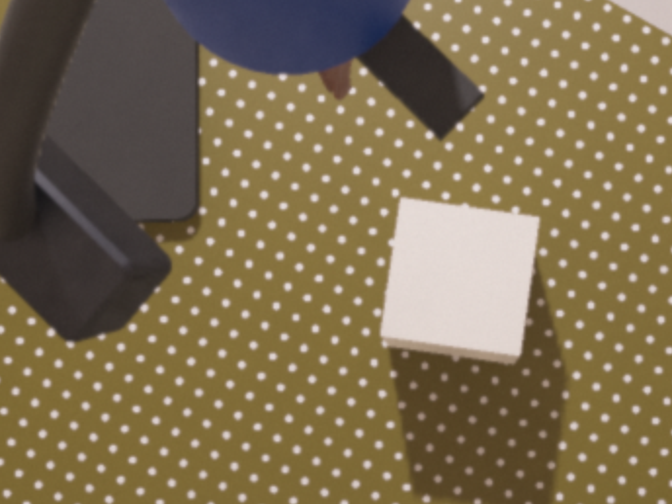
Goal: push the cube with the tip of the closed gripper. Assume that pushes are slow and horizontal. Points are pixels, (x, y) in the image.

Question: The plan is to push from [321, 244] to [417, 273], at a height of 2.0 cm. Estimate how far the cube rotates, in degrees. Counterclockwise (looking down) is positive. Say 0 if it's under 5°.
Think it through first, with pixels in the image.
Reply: In the image, it goes mostly right.
The center of mass is at [460, 284].
The push's line passes through the center of mass.
Pushing right, through the center of mass, slides it with almost no turn.
Answer: 0
